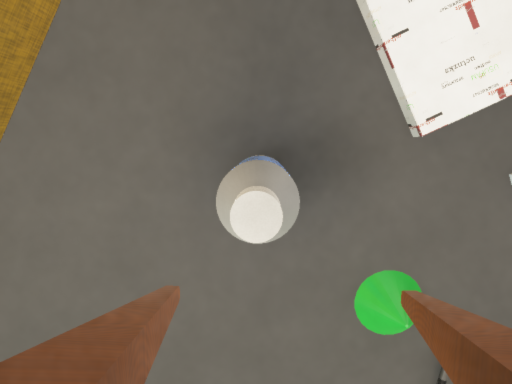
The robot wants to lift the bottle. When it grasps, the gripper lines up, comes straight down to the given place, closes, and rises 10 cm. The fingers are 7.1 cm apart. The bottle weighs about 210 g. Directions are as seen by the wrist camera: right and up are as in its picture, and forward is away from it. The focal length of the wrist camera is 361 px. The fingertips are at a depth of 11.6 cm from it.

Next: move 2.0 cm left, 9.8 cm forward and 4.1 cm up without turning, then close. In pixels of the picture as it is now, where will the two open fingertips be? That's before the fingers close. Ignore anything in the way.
(181, 177) and (301, 179)

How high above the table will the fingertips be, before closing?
13.0 cm

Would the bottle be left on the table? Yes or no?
Yes
